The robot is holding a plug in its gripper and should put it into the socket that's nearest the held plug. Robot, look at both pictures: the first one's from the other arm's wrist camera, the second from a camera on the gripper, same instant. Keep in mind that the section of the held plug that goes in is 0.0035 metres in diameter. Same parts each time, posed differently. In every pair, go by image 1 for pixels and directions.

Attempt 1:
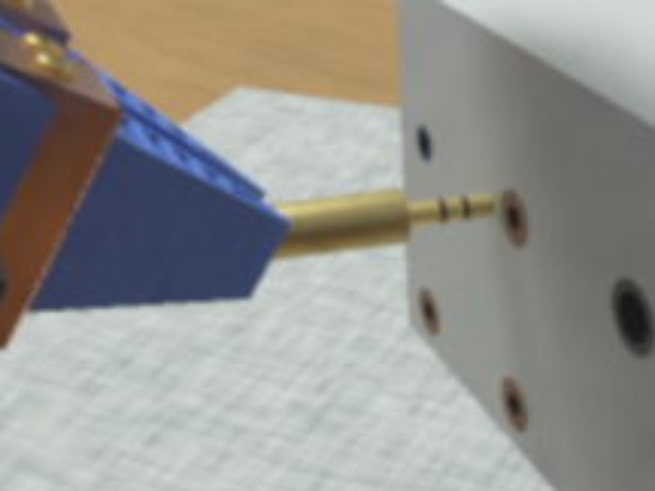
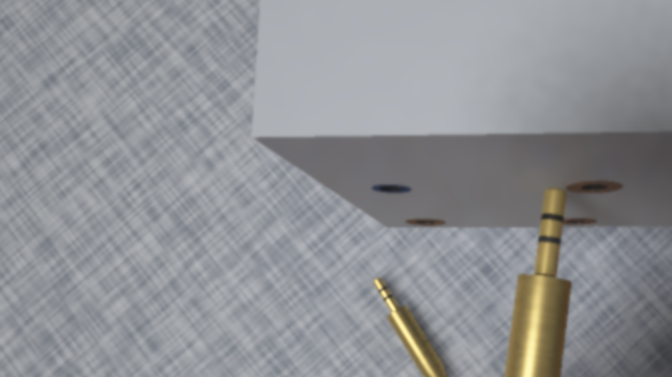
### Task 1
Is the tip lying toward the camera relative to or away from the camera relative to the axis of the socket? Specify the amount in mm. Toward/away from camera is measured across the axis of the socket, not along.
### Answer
5.3 mm away

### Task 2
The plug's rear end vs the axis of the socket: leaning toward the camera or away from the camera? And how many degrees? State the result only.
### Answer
6° away

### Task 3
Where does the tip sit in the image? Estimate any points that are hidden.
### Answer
(493, 204)

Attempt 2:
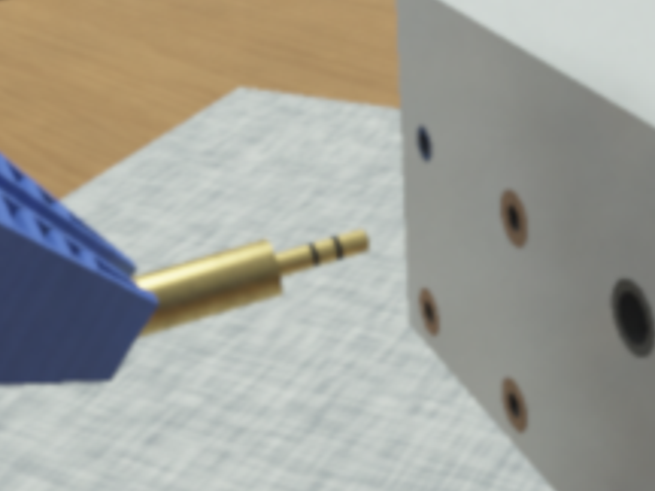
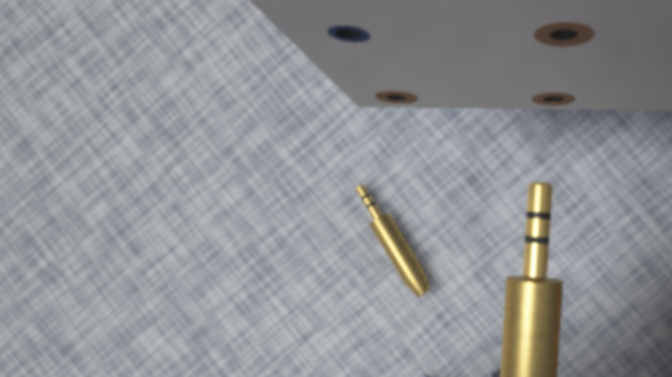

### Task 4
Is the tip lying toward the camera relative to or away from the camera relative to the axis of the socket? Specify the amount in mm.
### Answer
2.4 mm away

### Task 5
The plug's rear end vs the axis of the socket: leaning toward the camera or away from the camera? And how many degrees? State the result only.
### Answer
4° away

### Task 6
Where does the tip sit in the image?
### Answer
(367, 239)

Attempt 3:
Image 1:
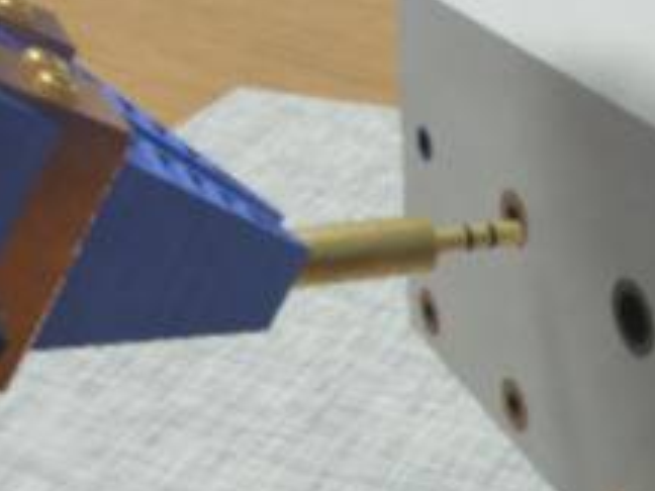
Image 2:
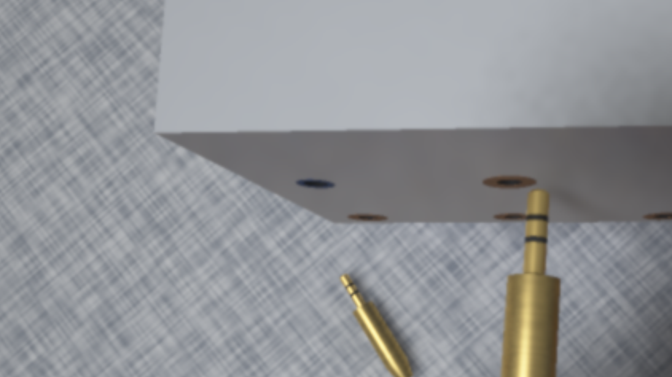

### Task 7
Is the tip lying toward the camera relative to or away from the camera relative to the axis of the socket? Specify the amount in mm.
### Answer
4.2 mm toward

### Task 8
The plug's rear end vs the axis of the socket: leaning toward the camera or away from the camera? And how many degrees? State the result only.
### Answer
1° away

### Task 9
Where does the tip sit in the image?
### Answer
(519, 232)

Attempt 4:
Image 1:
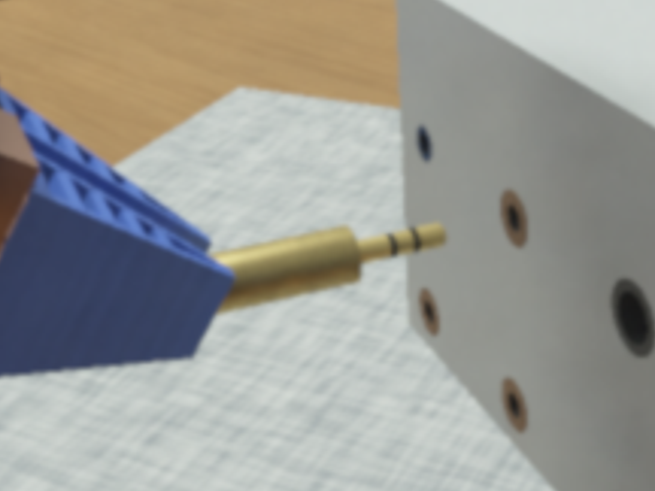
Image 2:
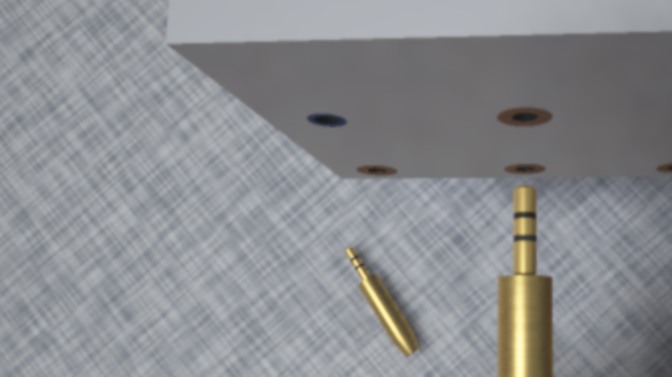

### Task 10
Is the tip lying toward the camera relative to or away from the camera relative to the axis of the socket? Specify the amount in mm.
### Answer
0.0 mm

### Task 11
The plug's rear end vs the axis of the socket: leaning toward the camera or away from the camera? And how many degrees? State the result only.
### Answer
0°

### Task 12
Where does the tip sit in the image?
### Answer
(443, 233)

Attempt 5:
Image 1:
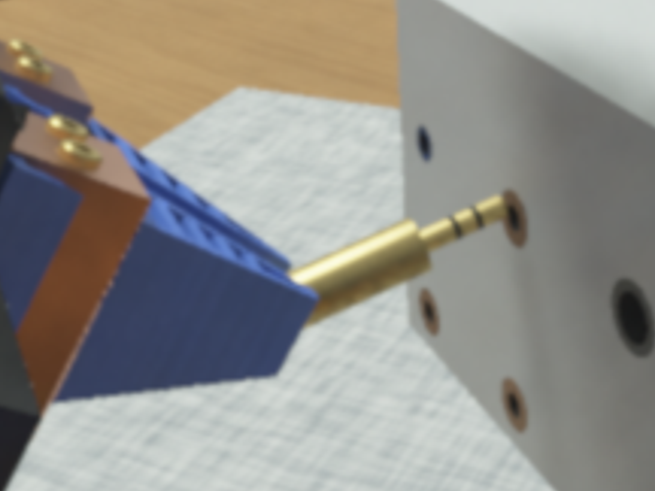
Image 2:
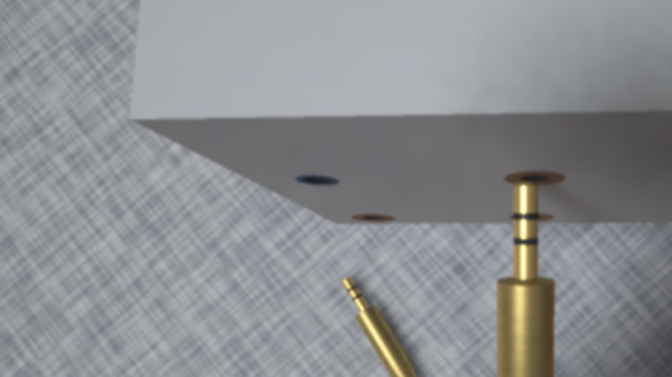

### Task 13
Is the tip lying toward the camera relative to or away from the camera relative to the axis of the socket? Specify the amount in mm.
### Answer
0.2 mm away

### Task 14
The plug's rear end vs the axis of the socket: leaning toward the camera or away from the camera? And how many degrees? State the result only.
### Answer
7° away

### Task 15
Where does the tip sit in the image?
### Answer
(503, 205)

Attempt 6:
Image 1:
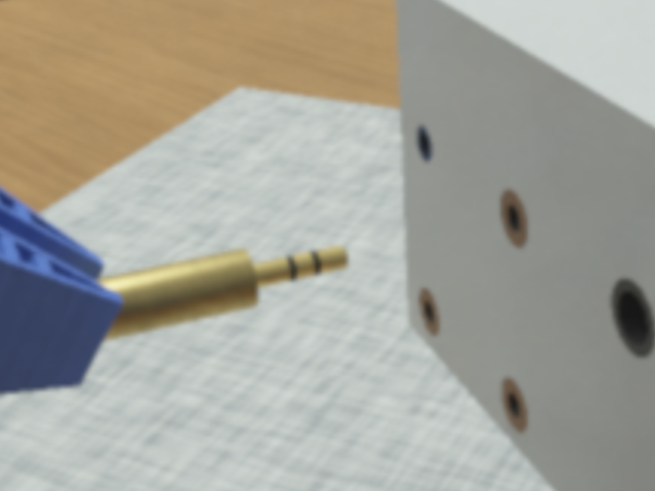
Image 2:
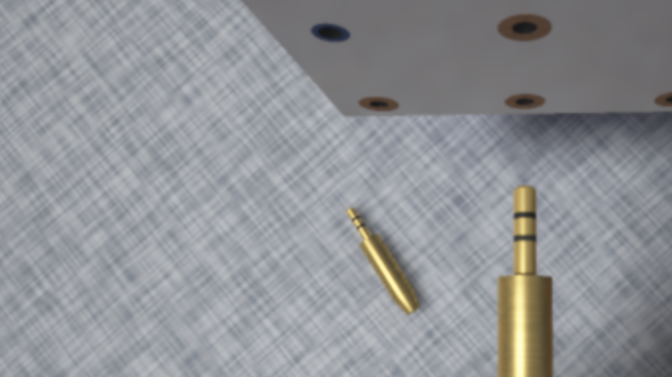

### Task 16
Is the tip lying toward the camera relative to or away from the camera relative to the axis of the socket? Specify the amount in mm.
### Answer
0.1 mm away

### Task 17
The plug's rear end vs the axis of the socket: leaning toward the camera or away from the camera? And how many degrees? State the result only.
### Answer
0°

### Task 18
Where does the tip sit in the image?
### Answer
(345, 256)
